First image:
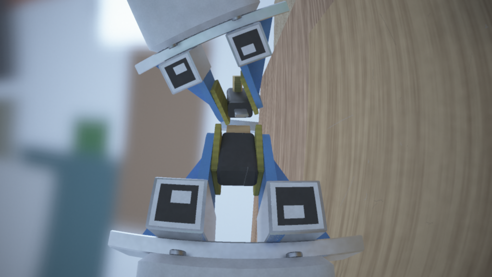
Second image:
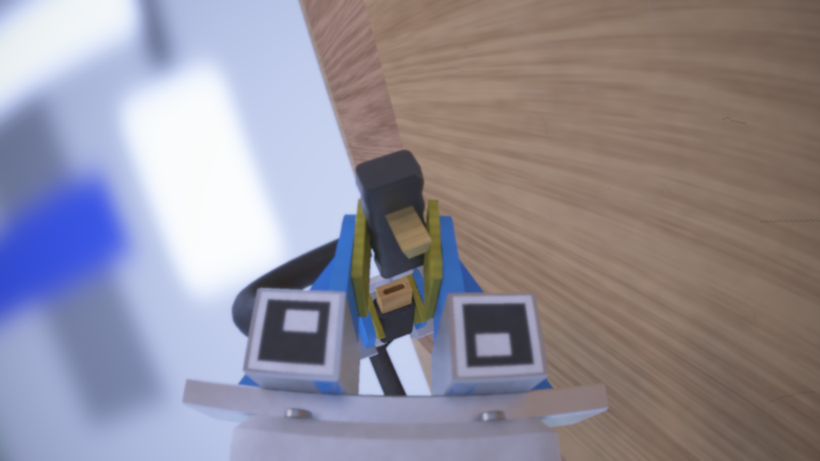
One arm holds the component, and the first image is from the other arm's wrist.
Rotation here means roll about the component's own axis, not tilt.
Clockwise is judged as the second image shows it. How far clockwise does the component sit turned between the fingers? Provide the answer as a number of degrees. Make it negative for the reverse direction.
-22
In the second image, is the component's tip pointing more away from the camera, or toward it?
away
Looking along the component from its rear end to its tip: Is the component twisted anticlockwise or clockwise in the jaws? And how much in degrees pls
anticlockwise, 22°
